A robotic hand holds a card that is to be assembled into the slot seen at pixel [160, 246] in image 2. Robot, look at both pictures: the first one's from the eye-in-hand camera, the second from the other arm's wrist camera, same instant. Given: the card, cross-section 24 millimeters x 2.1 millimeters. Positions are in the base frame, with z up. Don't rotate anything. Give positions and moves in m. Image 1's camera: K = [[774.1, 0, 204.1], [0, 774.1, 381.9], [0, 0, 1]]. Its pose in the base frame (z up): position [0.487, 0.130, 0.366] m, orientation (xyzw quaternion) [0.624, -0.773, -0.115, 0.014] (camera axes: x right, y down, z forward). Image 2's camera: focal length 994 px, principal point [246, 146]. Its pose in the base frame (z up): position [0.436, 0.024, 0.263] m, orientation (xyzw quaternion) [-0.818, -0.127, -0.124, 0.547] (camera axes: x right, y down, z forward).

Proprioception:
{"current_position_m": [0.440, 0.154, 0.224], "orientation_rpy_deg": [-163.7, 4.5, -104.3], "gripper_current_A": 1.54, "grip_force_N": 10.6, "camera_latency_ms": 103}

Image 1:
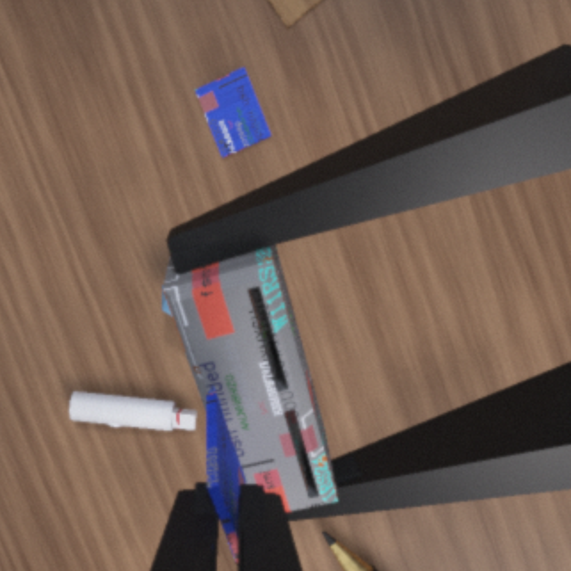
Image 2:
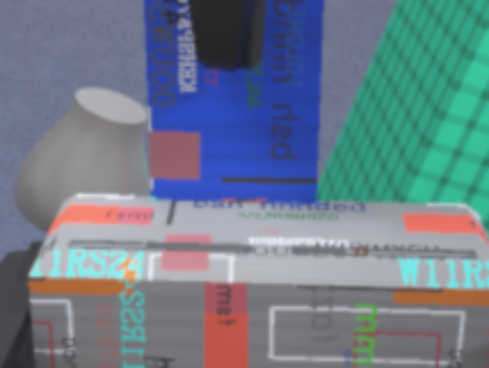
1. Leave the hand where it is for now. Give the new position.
[0.440, 0.154, 0.224]
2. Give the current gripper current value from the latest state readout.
1.54 A
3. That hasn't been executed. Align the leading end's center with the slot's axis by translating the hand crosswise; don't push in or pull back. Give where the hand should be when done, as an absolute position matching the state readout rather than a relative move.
[0.432, 0.139, 0.221]
